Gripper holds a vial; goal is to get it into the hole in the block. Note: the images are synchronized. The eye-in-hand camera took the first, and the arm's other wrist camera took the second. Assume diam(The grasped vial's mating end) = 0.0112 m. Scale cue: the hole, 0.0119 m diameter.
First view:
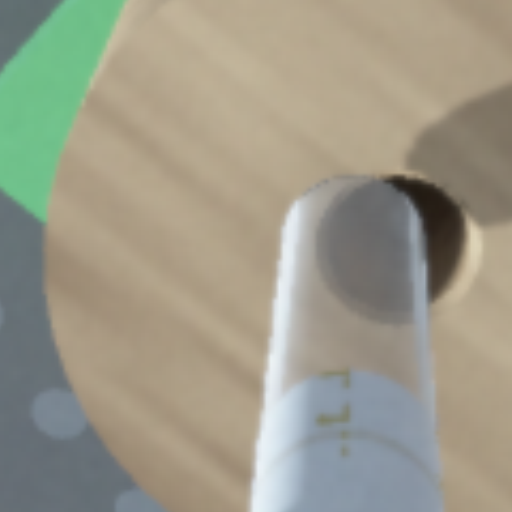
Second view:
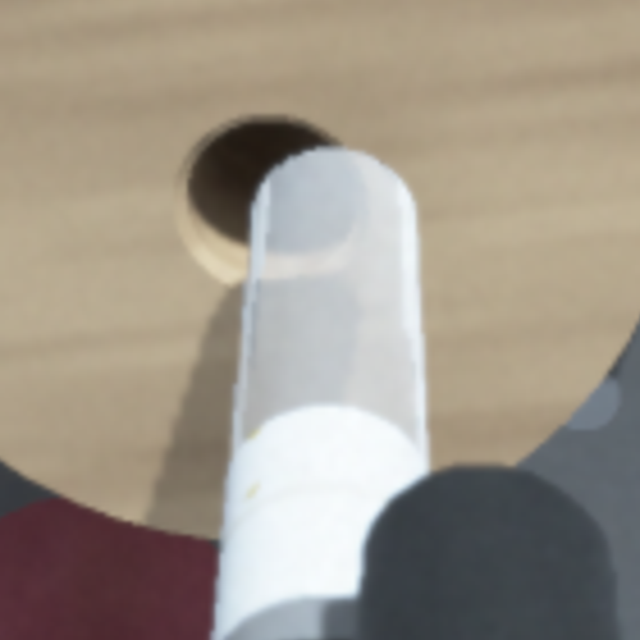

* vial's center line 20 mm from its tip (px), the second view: (330, 376)
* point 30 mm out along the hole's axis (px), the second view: (251, 450)
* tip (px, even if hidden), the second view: (334, 219)
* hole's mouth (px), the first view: (398, 248)

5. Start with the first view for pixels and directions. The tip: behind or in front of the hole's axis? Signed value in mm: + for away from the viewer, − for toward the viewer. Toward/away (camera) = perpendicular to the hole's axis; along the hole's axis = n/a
-2.8
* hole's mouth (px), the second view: (271, 207)
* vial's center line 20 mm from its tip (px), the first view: (351, 357)
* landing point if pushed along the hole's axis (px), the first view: (353, 217)
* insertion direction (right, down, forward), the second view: [-0.01, -0.68, 0.74]
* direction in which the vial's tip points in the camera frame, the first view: [0.02, -0.18, 0.98]
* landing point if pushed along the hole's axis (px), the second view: (334, 195)
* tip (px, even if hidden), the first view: (353, 235)
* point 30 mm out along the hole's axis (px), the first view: (408, 442)

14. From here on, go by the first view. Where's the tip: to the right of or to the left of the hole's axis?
left
